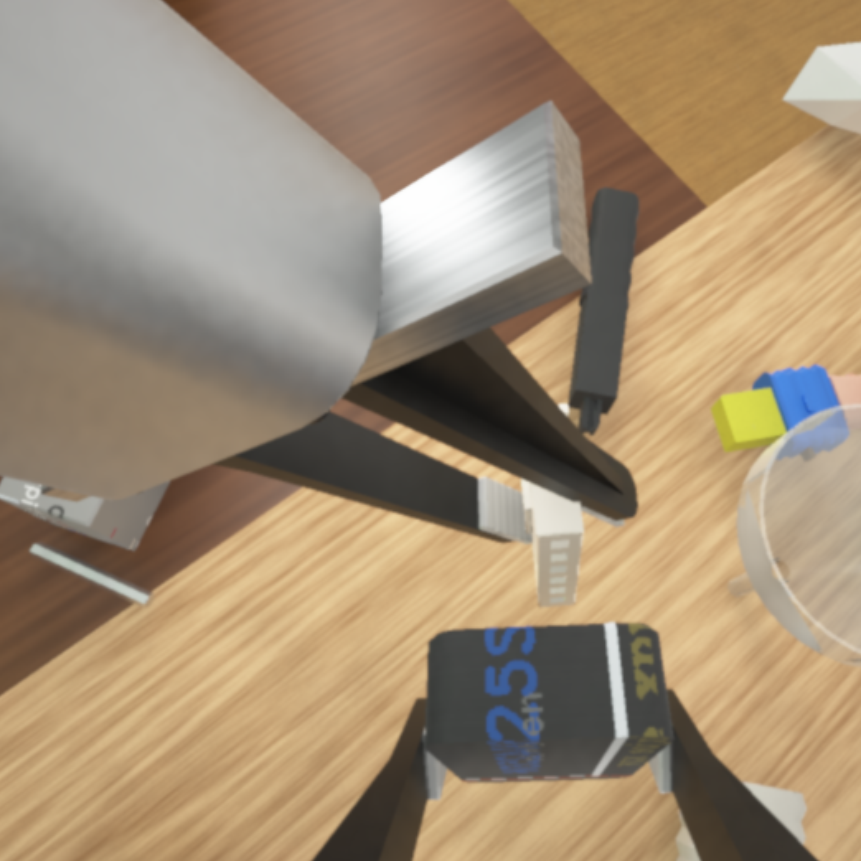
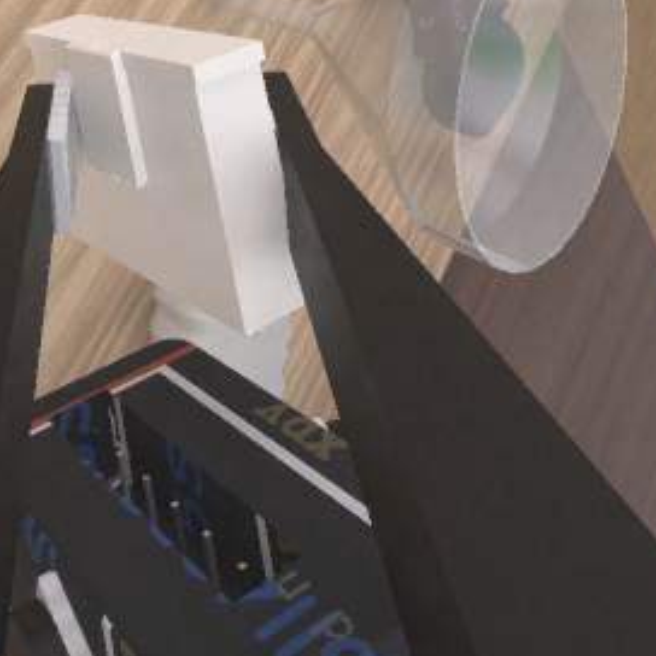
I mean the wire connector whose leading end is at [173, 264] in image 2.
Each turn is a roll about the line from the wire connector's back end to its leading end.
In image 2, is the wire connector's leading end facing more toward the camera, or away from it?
away

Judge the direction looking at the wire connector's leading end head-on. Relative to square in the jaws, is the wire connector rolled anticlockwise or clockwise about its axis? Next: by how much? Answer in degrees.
32° clockwise
